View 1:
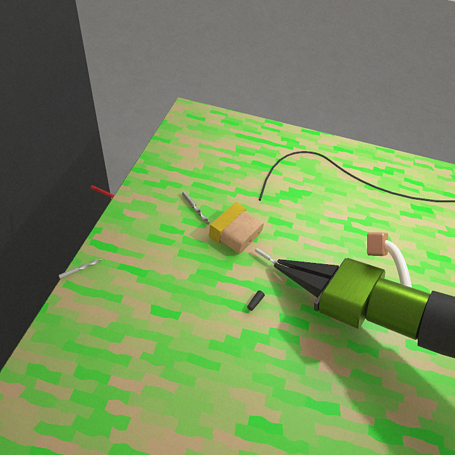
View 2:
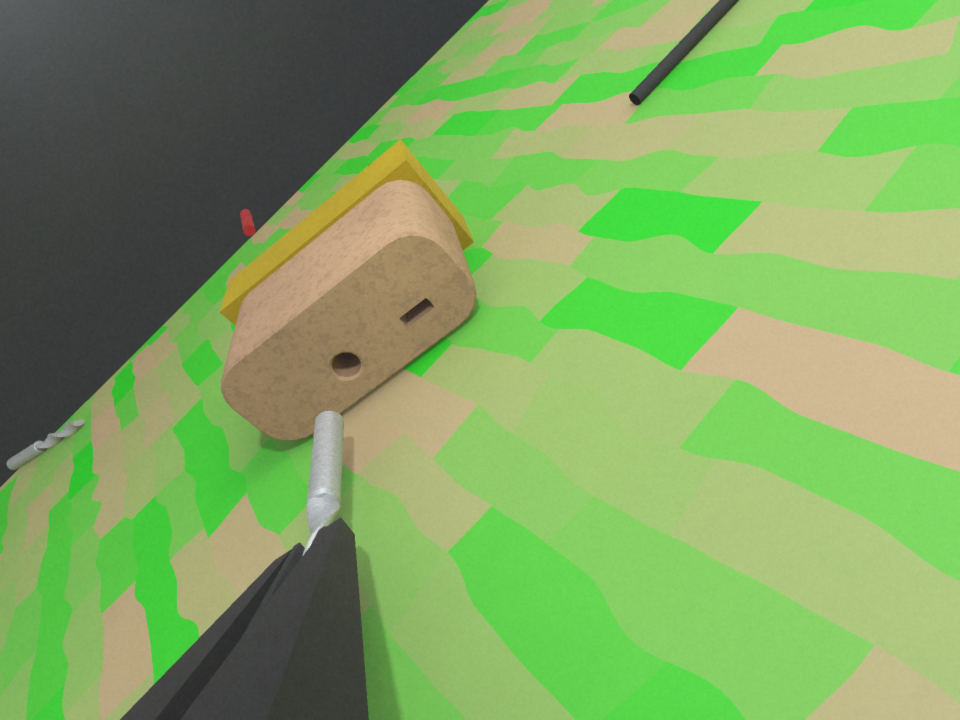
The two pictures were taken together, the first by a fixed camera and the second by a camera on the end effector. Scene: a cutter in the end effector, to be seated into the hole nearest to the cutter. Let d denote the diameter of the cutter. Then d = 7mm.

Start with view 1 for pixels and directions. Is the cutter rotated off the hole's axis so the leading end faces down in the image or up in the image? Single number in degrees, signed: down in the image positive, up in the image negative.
0
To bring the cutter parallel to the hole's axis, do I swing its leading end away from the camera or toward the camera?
toward
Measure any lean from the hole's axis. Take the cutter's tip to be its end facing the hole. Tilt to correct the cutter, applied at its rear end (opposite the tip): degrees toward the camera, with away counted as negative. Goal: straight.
-2°
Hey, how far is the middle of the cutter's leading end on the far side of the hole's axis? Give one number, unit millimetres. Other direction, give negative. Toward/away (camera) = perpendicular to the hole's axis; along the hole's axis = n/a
-3.0
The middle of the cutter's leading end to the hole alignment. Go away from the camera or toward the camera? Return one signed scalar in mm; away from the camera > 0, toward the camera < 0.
3.0
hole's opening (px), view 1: (249, 241)
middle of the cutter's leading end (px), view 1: (255, 249)
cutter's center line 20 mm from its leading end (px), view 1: (265, 255)
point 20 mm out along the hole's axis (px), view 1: (259, 247)
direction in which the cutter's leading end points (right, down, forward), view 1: [-0.79, -0.52, 0.34]
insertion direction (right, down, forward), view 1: [-0.79, -0.53, 0.31]
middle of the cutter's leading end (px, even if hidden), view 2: (329, 420)
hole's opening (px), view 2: (346, 366)
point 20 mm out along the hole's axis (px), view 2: (346, 409)
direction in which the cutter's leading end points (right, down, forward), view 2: [-0.14, -0.51, 0.85]
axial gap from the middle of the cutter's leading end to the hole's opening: 17.5 mm
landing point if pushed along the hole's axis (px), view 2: (330, 382)
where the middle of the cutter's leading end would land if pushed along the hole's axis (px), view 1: (247, 244)
